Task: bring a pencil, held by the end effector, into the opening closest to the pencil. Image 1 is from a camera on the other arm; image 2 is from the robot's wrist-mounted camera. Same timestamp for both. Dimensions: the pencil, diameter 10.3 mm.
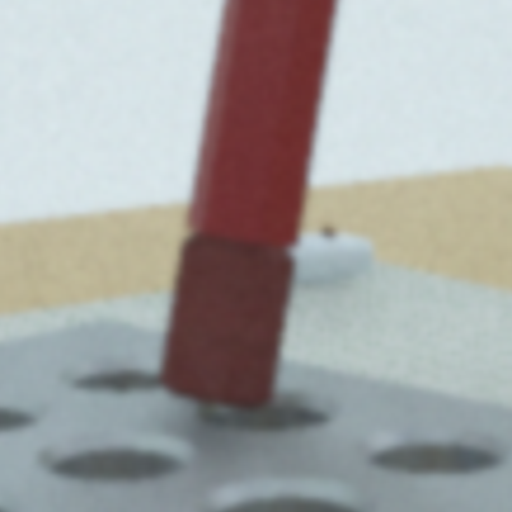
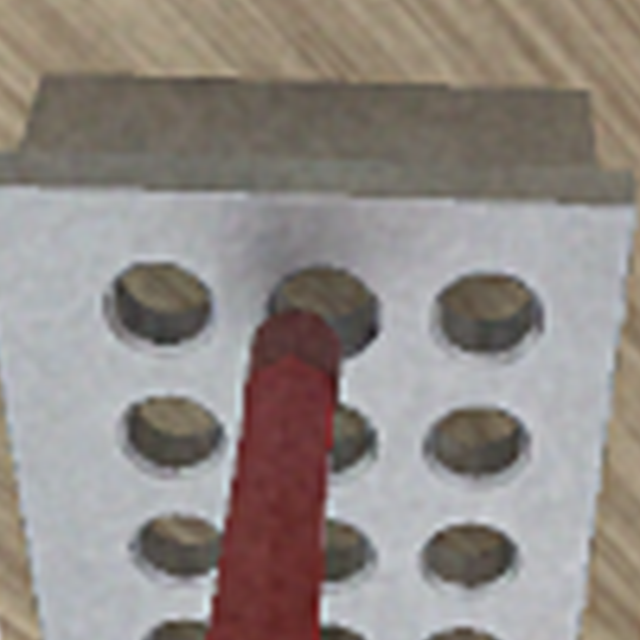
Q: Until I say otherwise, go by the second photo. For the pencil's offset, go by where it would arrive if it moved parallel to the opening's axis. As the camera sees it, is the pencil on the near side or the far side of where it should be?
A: the far side
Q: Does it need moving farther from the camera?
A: No.
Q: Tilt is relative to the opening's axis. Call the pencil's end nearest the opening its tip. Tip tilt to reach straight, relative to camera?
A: 14° toward the camera.
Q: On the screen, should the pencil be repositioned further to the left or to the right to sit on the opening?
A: It should be repositioned further to the right.
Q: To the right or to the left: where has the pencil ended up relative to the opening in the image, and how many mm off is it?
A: To the left, 3 mm
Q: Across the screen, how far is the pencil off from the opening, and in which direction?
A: 3 mm to the left
